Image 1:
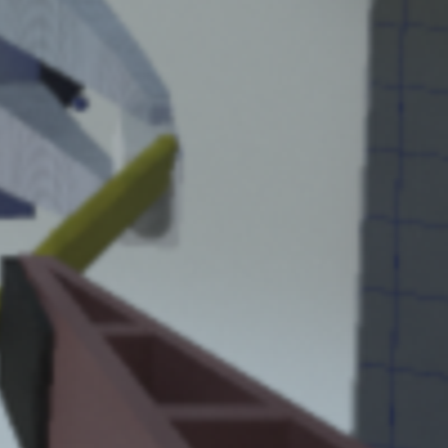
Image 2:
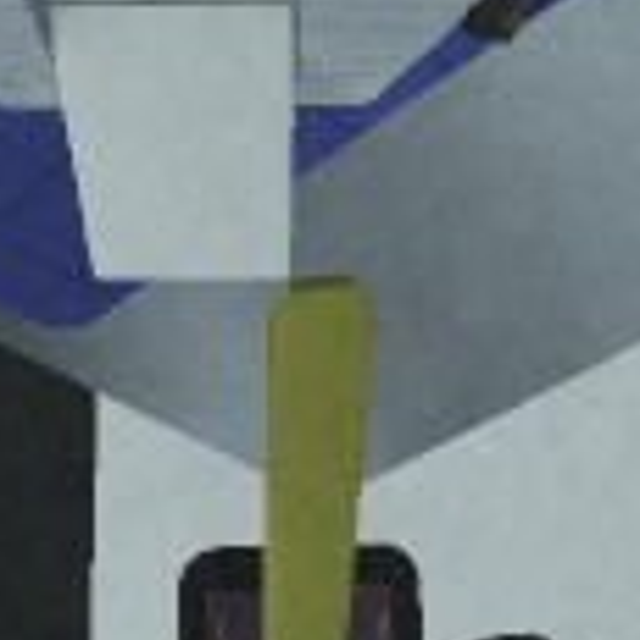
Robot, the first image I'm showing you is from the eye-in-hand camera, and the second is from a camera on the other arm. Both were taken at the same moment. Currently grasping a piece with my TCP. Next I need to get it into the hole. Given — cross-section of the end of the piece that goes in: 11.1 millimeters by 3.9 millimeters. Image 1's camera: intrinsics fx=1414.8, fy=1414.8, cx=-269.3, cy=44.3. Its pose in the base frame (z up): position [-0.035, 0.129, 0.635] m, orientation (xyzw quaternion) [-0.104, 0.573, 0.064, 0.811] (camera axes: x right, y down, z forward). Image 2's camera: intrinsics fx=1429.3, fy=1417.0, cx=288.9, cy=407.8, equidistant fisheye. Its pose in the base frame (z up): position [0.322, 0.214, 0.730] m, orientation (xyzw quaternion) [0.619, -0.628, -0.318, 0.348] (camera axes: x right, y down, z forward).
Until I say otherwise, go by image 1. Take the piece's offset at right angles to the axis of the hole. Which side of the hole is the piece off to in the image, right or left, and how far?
Right, 4 mm

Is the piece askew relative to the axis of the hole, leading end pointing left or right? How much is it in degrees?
right, 19.9 degrees

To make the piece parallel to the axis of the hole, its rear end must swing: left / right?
right

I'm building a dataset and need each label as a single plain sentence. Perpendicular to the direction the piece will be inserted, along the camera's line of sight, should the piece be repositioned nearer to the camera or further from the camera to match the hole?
It should be repositioned further from the camera.

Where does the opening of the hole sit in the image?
(151, 201)

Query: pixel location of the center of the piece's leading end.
(170, 156)

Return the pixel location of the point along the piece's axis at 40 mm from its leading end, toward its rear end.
(89, 232)

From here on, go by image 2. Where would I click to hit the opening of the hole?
(193, 231)

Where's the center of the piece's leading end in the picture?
(323, 282)

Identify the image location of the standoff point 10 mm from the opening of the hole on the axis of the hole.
(197, 288)

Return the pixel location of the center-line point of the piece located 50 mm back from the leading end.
(307, 601)

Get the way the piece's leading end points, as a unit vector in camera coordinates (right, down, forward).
[0.02, -0.74, -0.67]

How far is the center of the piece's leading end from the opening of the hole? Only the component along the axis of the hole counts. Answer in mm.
12 mm

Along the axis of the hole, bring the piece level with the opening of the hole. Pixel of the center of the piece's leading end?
(327, 214)

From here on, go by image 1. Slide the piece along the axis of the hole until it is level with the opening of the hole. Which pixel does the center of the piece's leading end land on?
(165, 136)
